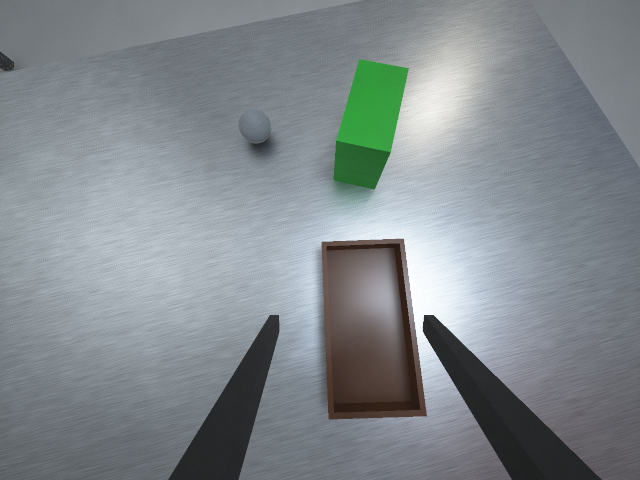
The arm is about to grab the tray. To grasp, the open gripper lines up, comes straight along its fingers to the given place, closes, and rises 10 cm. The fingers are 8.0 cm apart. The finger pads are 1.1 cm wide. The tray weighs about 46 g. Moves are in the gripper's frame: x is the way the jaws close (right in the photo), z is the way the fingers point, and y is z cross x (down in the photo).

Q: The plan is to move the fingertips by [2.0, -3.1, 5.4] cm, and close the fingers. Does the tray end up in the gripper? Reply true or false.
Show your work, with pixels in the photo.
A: Open fingertips: [317, 243] and [426, 242]
Their height above the table: 4.2 cm
Way in: clear.
Between the pads: nothing. They close 2.3 cm short of it.
Answer: false

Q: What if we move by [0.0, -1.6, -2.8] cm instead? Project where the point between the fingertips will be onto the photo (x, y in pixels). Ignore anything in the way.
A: [358, 327]

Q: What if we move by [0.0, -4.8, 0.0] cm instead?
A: [353, 238]

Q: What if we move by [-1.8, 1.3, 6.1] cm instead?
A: [320, 292]
